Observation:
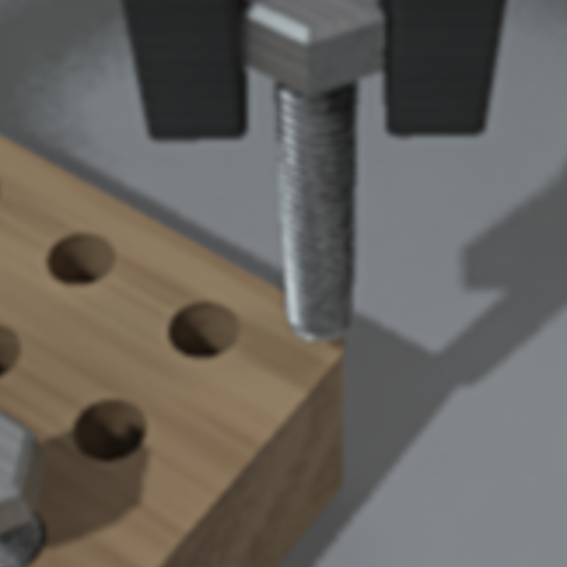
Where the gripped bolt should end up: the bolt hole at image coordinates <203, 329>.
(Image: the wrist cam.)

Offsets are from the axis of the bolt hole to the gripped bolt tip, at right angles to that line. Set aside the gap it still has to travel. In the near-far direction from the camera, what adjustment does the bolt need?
Move it farther from the camera.
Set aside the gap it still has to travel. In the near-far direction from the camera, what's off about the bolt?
It's too near the camera.
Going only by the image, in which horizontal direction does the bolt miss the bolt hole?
Rightward
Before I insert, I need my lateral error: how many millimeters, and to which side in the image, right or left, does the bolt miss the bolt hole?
14.0 mm, right
